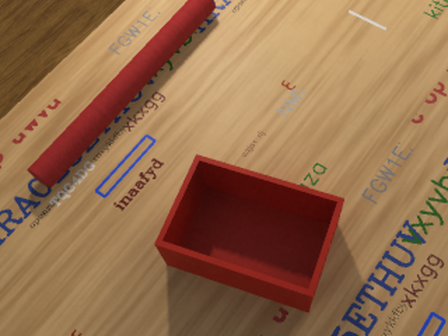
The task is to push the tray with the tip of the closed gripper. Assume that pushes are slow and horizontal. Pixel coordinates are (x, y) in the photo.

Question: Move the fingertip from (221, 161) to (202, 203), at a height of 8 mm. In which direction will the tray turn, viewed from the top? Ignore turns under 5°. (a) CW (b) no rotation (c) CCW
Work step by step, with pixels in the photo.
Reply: In the photo, it goes mostly down.
The center of mass is at (252, 235). Projected to the push's height, it's at (253, 239).
The push's line passes left of the center of mass.
Pushing down, left of the center of mass, turns it counterclockwise.
Answer: c
